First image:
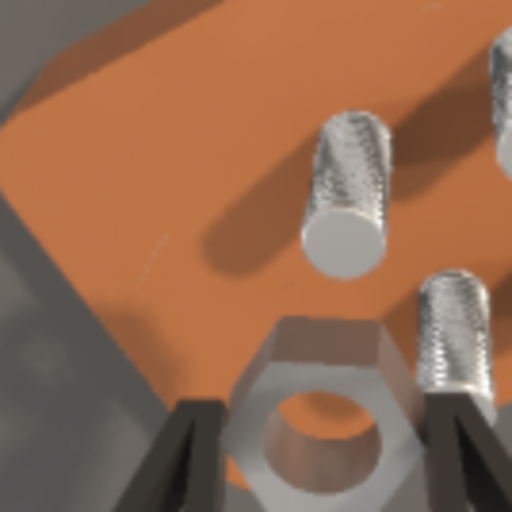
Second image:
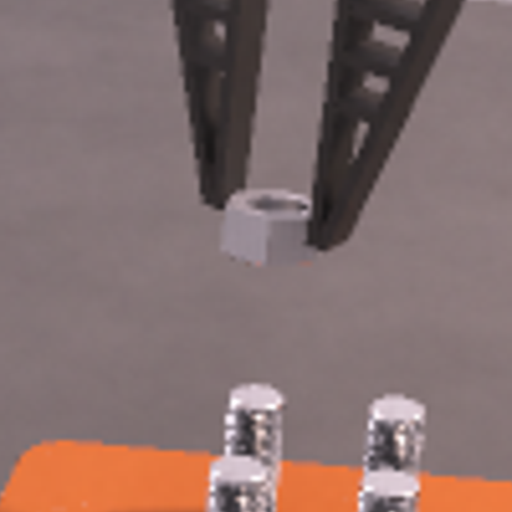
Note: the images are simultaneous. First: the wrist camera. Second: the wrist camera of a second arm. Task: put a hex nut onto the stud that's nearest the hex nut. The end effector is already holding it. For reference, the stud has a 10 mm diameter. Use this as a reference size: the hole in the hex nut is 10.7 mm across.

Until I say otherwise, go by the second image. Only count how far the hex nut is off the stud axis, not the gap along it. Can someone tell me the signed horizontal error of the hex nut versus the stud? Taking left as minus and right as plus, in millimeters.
+1 mm
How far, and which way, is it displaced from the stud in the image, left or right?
1 mm right
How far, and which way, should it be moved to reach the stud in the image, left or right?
1 mm left
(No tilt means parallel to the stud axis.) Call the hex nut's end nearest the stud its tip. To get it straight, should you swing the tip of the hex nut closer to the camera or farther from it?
farther
